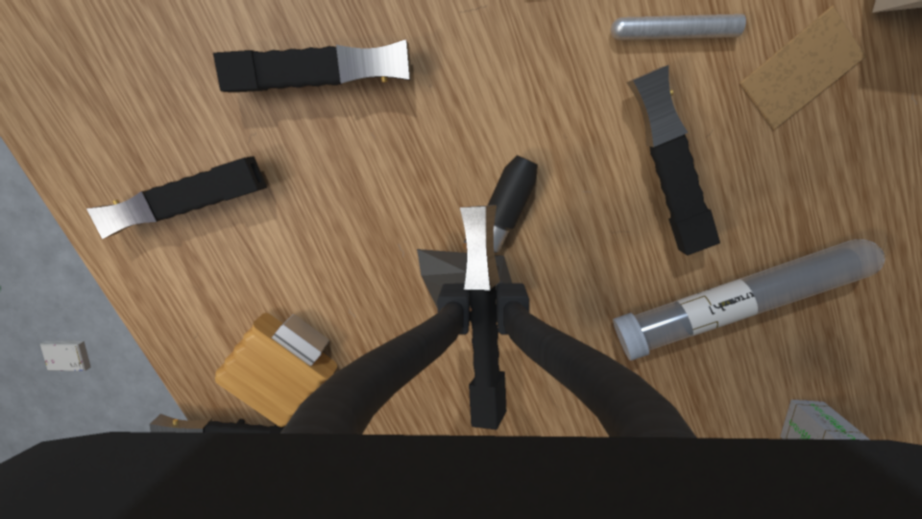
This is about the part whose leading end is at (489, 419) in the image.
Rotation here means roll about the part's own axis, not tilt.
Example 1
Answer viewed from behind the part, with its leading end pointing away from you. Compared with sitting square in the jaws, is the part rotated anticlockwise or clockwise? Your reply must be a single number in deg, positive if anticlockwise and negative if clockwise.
-16.4
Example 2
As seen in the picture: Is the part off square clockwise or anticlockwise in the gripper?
Clockwise
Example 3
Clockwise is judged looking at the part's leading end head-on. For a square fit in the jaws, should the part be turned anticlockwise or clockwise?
Clockwise
